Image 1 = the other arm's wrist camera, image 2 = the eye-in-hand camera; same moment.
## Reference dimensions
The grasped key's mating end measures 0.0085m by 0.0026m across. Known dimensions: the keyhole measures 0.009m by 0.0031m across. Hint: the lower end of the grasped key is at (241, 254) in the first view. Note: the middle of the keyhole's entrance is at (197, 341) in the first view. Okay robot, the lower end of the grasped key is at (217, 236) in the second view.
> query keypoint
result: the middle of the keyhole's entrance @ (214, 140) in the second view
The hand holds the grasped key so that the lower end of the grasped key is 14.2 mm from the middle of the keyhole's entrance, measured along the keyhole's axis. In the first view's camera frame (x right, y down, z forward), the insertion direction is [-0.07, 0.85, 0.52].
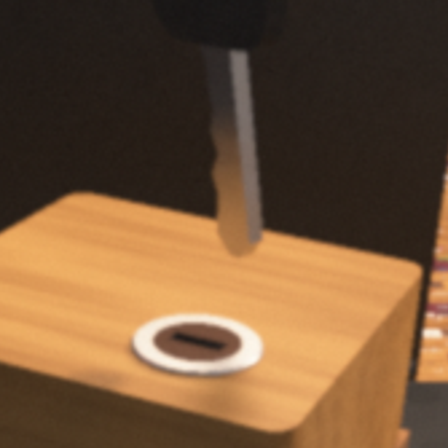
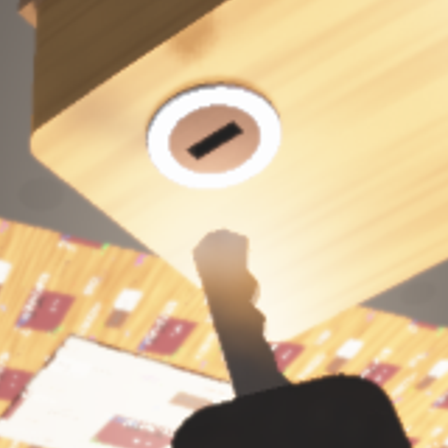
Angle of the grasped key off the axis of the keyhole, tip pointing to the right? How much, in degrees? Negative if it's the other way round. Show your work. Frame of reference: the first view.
Tip at (241, 254)
30 mm back along its center line: (220, 54)
If it were straight, that would be at (252, 55)
The difference has a component of 31.6 px to the left
At about 7.08 px/mm, that's 31.6 / 7.08 = 4.5 mm
Its back end leans asin(4.5 / 30) = 9° that way, so its tip points to the right
Answer: 9

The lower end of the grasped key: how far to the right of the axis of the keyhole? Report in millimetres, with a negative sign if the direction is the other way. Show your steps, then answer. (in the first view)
Tip at (241, 254), keyhole at (197, 341)
Gap along the axis ≈ 14.2 mm
Pushed straight in, it lands at (236, 337)
Its miss has a component of 38.1 px to the right
Scale that way ≈ 6.29 px/mm
Offset = 38.1 / 6.29 = 6.1 mm
Answer: 6.1

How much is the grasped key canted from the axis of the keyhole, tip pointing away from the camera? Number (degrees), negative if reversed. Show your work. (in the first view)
If it were straight, the grasped key would be seen about 68° from end-on
It's seen about 69° from end-on
Its back end leans 69 - 68 = 1° further from the camera, so its tip points nearer to the camera
Answer: -1

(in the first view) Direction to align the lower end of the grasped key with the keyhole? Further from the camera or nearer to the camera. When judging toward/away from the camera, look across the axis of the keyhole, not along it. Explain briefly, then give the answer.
The first view: tip at (241, 254), keyhole at (197, 341)
The second view: tip at (217, 236), keyhole at (214, 140)
Let g be the gap along the axis, d the offset away from the first view's camera, and s the offset to the right in the first view
s ≈ 6.1 mm
In the first view it looks 13.7 mm out along the axis: 0.9 g + 0.44 d - 0.01 s = 13.7
In the second view it looks -2.2 mm across the axis (right is positive): 0.77 d - 0.63 s = -2.2
Solving: g = 14.2 mm, d = 2.1 mm
Answer: Nearer

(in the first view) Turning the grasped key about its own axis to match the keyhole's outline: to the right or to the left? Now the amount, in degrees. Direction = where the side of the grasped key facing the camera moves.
Right, 29°

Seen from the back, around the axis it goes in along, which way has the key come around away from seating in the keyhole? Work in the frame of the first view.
Clockwise
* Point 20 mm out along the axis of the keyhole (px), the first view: (202, 221)
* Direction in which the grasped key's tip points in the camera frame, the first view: [0.08, 0.85, 0.51]
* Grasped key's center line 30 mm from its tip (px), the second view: (267, 389)
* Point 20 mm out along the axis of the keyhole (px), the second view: (231, 235)
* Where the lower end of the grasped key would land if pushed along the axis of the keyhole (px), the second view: (206, 171)
